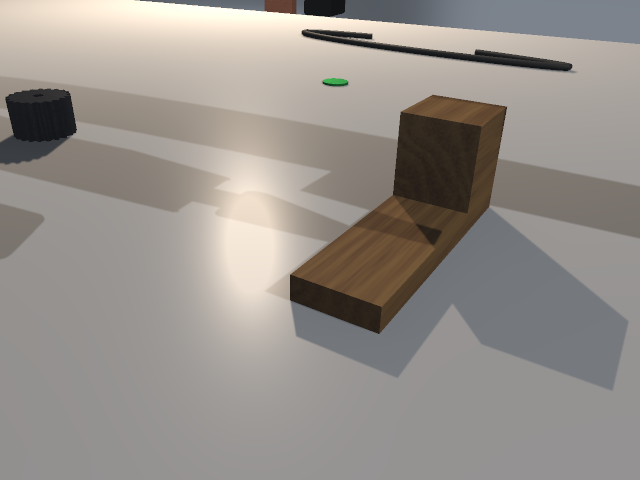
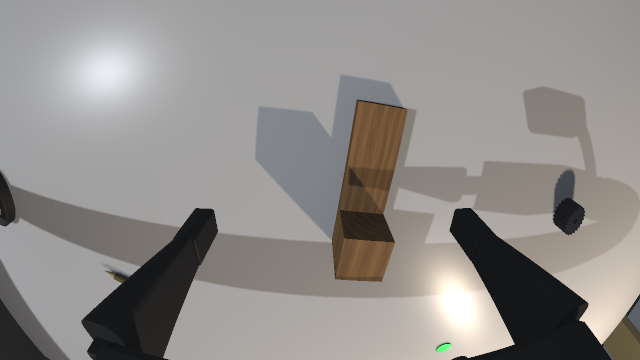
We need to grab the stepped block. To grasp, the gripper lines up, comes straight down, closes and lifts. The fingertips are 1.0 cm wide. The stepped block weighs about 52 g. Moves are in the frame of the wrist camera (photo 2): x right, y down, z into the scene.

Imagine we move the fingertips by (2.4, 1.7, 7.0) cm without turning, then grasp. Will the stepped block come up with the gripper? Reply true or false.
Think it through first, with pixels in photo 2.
Open fingertips: (287, 231) and (436, 228)
Their height above the table: 3.1 cm
Way in: clear.
The fingers overlap it by 1.7 cm from their tips.
Width at the pads: 3.5 cm
Once gripped, the pads press on it head-on.
Weight: about 52 g
Center of mass: (363, 215), 0.4 cm horizontally from the middle of where it's gripped
The pads can hold that.
Answer: true

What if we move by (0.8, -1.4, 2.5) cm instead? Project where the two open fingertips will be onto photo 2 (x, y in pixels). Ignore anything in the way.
(247, 188) and (445, 189)

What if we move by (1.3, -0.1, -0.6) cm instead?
(238, 221) and (480, 218)
